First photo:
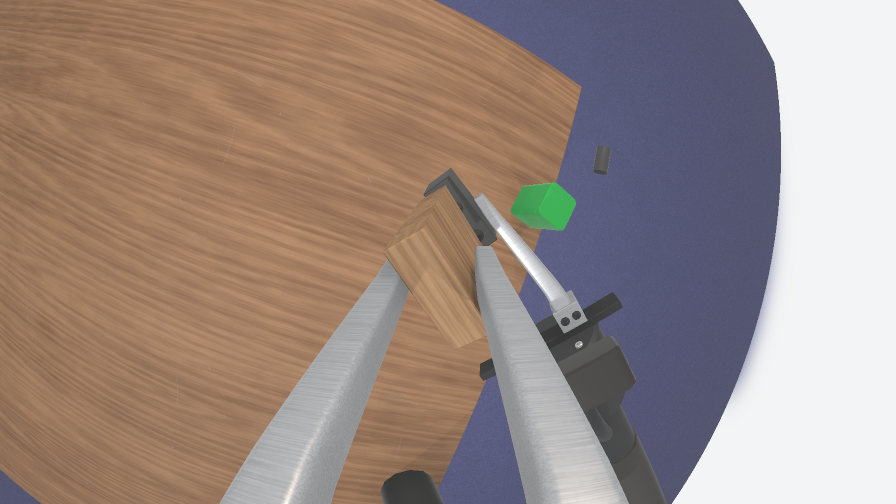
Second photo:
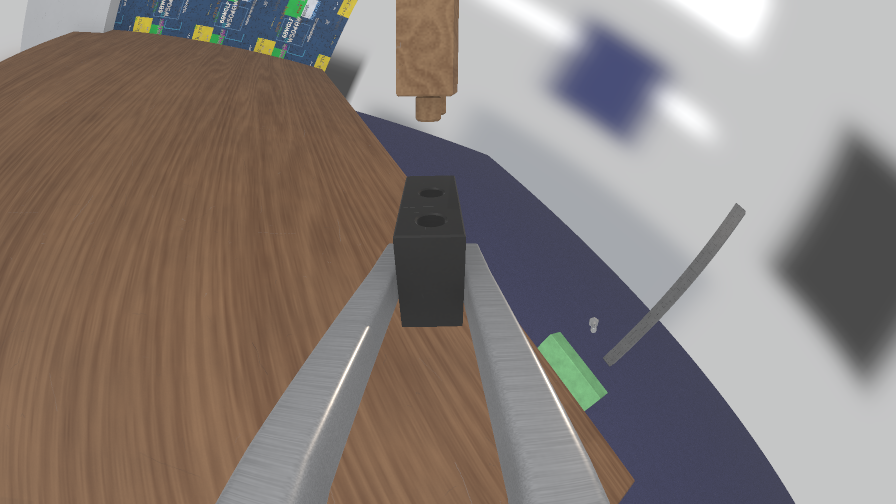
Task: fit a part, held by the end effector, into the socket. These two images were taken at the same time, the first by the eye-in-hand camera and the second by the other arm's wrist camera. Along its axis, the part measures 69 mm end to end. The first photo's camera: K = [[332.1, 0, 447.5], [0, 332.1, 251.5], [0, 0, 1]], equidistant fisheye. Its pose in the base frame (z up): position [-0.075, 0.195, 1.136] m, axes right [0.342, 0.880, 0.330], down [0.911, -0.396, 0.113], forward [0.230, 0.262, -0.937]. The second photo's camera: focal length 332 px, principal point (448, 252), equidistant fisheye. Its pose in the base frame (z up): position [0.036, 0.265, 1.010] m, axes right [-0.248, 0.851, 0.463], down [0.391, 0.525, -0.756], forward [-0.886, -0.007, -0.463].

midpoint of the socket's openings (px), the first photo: (466, 222)
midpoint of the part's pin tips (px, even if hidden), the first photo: (454, 221)
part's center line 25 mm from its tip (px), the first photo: (451, 239)
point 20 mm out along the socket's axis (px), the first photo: (466, 236)
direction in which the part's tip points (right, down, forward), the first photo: [0.07, -0.35, 0.93]
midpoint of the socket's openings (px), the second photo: (431, 204)
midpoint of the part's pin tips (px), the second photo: (432, 117)
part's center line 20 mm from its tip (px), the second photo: (432, 44)
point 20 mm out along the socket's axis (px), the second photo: (430, 130)
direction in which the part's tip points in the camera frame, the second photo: [-0.01, 0.88, 0.48]
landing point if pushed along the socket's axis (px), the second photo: (433, 192)
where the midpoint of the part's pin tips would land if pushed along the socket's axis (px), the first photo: (456, 208)
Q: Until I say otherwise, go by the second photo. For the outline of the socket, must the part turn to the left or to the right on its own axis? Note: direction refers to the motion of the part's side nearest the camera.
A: right
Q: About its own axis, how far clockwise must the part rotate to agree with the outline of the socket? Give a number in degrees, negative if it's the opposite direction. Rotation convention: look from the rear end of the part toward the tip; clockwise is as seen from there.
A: -6
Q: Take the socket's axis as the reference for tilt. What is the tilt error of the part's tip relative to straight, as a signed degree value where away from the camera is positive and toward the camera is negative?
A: -3°
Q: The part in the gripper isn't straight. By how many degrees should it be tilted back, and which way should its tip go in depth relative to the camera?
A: 3°, tip away from the camera
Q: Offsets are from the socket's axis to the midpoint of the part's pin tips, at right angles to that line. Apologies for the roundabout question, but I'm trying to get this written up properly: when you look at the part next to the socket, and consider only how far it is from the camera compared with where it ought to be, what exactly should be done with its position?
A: Move it closer to the camera
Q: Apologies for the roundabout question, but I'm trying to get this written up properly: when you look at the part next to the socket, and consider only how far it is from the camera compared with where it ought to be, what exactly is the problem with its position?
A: It's too far from the camera
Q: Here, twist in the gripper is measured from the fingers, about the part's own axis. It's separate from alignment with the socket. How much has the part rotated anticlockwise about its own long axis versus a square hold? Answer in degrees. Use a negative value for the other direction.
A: +30
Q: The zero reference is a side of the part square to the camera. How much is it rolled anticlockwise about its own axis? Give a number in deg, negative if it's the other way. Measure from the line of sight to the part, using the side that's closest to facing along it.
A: -6
